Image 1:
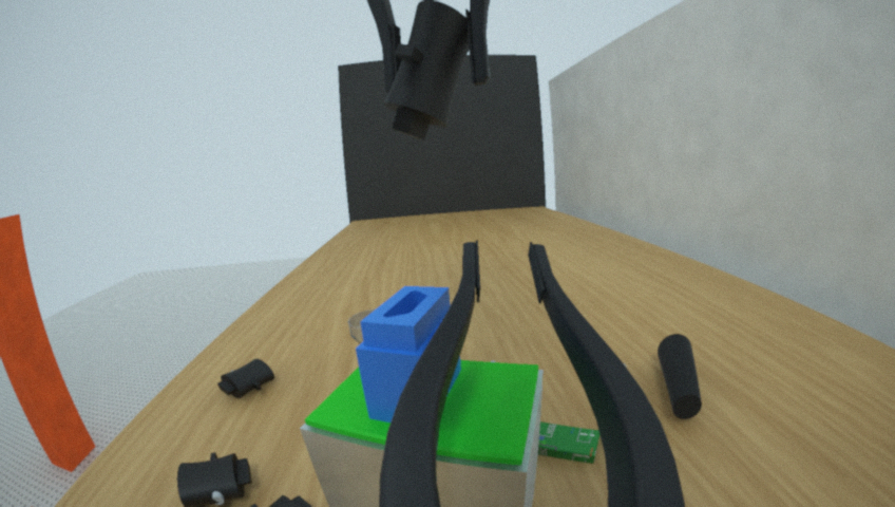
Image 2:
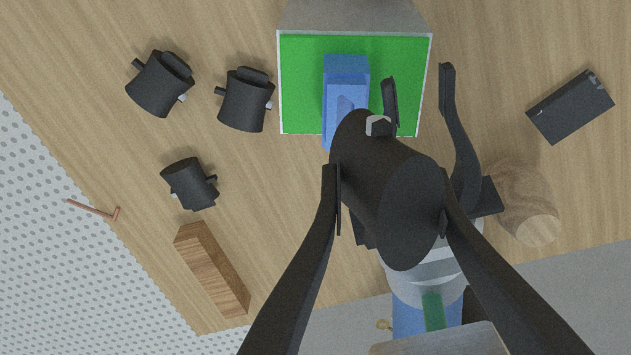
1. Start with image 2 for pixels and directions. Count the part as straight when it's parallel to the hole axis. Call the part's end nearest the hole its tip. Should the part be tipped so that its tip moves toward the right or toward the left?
Its tip should move toward the right.
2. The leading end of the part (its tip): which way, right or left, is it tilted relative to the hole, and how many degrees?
Left, 20.1°
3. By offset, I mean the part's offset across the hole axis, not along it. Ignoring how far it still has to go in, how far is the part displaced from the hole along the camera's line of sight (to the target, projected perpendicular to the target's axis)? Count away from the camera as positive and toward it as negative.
-15.1 mm
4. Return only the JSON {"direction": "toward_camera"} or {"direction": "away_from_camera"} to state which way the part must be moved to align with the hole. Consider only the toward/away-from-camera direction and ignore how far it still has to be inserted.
{"direction": "away_from_camera"}
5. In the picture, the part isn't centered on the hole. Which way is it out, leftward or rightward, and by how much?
Rightward, 0.9 mm
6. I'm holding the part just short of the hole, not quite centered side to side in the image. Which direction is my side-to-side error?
Rightward.
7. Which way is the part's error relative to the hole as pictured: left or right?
Right
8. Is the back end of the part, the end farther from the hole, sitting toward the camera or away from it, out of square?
Toward the camera
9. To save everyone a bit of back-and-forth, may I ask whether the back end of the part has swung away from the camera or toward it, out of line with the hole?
Toward
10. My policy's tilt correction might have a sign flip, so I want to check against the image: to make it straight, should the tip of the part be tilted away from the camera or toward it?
The tip should be tilted toward the camera.
